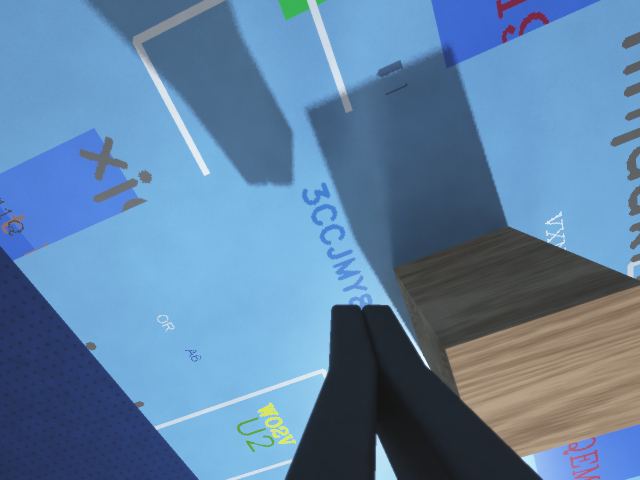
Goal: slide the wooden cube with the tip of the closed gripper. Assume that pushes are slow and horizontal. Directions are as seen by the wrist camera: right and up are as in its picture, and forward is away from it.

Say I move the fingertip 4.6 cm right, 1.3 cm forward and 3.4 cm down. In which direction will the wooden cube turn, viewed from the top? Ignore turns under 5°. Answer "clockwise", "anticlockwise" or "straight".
anticlockwise

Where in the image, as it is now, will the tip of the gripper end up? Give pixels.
[476, 411]

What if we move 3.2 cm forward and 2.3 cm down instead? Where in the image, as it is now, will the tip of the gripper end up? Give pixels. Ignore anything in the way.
[349, 361]
